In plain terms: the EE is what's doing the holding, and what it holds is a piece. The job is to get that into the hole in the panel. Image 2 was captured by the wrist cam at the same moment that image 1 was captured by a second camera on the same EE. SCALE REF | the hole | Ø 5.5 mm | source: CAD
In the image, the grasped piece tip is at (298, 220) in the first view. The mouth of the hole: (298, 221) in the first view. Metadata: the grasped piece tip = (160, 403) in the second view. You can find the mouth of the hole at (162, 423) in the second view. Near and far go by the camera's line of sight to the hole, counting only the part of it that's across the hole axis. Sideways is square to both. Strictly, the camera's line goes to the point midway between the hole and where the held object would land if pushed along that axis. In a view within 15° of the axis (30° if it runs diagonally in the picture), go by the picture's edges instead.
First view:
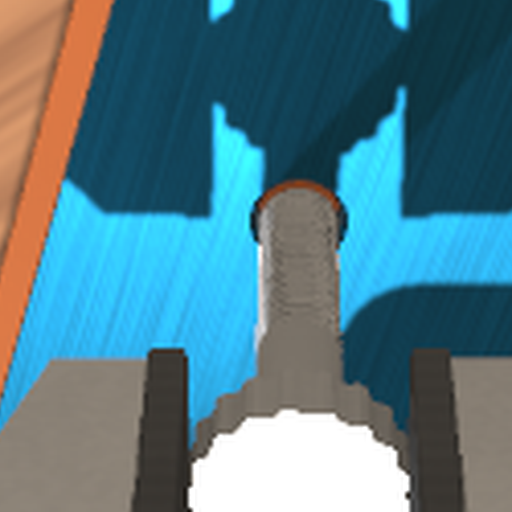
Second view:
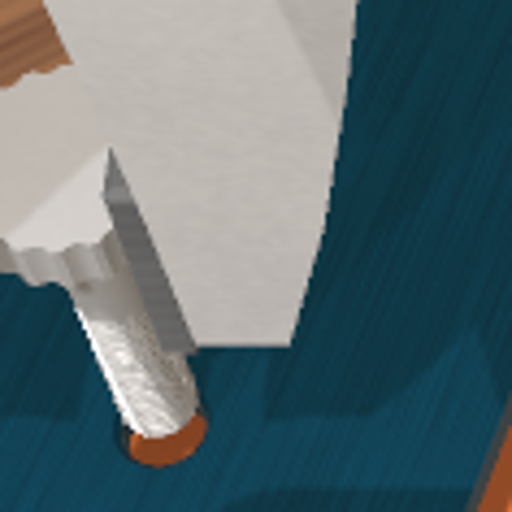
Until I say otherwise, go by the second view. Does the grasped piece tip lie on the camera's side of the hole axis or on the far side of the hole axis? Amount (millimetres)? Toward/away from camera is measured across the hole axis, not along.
0.7 mm to the far side

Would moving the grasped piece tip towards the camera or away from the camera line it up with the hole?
Towards
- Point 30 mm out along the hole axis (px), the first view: (298, 507)
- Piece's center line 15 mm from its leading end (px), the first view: (298, 351)
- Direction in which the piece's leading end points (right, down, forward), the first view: [0.00, -0.57, 0.82]
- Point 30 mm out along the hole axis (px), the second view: (61, 176)
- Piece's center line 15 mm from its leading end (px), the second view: (114, 288)
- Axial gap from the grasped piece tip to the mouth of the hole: 1.2 mm
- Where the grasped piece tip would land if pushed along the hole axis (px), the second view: (163, 412)
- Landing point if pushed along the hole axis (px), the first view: (298, 211)
